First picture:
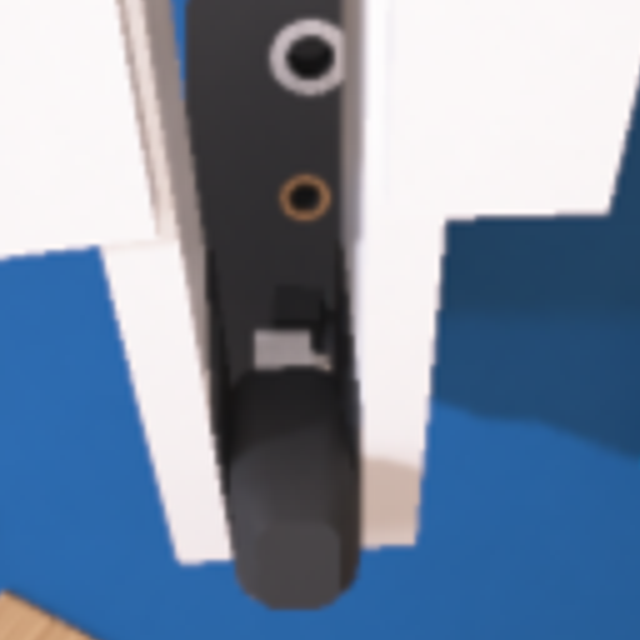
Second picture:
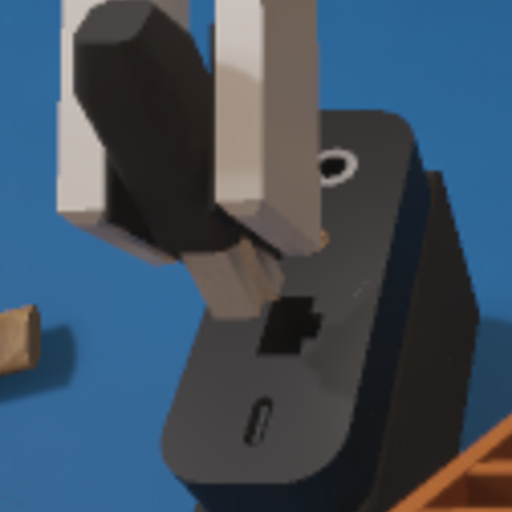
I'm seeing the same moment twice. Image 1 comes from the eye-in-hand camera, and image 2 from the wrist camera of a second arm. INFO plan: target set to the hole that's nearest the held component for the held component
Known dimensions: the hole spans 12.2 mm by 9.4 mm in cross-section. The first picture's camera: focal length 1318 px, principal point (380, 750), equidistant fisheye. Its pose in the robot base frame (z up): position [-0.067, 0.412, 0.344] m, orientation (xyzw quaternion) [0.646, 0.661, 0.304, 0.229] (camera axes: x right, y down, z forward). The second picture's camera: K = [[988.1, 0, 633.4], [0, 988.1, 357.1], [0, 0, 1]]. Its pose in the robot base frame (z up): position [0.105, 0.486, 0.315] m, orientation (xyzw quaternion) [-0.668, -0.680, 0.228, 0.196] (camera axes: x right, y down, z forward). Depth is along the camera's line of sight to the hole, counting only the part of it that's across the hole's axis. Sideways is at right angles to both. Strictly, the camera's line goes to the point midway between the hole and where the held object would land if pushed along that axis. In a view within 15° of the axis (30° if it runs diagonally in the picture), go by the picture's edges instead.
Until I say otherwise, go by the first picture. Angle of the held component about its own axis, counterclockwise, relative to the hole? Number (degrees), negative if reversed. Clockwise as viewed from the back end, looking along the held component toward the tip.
+3
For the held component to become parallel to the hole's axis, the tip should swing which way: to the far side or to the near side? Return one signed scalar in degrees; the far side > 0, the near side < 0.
-5
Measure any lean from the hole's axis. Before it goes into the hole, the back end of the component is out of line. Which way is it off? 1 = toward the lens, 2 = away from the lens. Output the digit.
1
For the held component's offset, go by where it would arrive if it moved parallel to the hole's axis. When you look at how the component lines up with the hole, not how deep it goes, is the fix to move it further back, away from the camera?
No
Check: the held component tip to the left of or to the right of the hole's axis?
left
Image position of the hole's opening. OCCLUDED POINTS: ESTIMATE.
(300, 328)
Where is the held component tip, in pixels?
(283, 374)
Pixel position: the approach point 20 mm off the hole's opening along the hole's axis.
(307, 401)
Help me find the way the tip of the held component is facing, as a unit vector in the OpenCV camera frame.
[-0.09, -0.63, 0.77]
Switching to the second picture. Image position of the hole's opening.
(286, 325)
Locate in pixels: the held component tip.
(245, 292)
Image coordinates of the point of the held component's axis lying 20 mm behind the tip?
(197, 192)
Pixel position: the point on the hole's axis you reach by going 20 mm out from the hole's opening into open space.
(242, 244)
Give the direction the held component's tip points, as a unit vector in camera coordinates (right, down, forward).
[0.04, 0.64, 0.76]
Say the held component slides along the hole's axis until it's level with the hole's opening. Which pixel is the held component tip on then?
(269, 332)
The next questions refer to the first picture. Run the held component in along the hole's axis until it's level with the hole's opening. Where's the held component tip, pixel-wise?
(280, 337)
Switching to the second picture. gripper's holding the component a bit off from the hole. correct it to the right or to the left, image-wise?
to the right
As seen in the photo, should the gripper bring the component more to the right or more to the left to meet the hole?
It should bring it more to the right.
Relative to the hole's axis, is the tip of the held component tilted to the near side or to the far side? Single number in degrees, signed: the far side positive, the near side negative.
-4
